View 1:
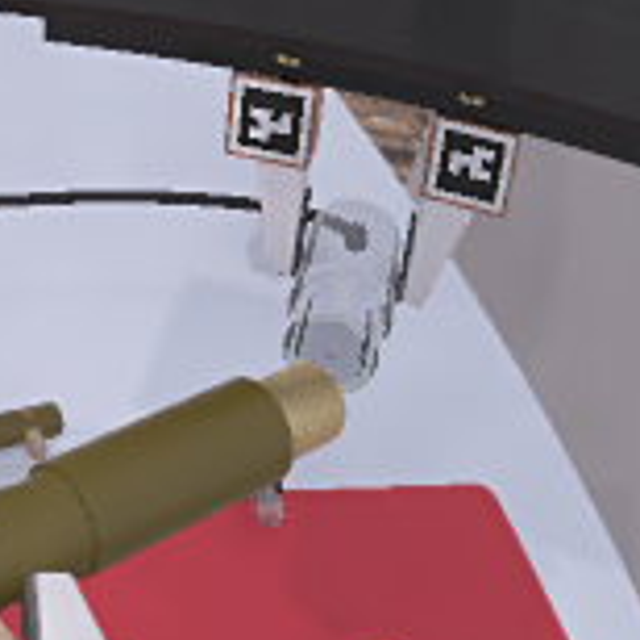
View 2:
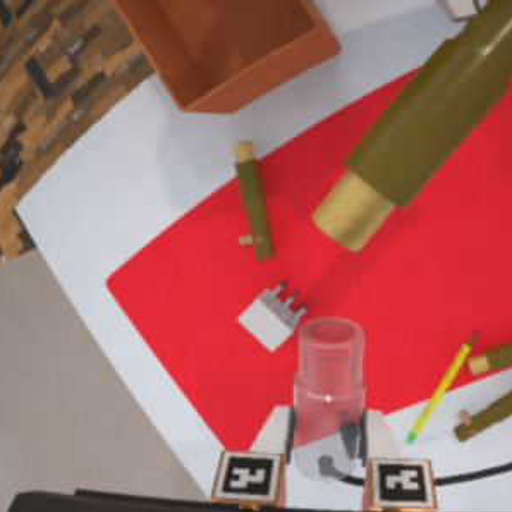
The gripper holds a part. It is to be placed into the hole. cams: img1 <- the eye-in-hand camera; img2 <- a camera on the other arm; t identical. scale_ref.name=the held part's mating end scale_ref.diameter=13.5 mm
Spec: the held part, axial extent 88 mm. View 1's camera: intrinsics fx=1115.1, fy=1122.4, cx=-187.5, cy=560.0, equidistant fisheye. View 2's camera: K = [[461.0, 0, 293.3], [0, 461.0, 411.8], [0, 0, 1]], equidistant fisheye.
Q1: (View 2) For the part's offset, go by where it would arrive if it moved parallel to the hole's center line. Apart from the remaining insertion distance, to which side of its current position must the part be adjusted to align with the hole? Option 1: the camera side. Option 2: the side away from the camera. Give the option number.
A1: 2
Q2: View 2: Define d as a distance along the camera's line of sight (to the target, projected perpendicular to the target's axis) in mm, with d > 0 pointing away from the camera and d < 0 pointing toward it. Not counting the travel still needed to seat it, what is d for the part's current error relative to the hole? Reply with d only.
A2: -9
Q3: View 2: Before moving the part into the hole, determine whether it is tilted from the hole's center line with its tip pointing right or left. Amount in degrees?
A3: left, 35°
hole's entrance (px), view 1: [330, 353]
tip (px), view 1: [317, 401]
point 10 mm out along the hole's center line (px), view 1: [323, 381]
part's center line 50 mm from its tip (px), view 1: [68, 518]
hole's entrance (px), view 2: [331, 330]
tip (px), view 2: [335, 233]
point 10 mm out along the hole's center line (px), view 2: [333, 298]
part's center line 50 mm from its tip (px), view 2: [473, 68]
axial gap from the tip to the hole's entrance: 31 mm
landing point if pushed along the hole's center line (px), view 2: [331, 348]
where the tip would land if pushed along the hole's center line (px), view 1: [339, 310]
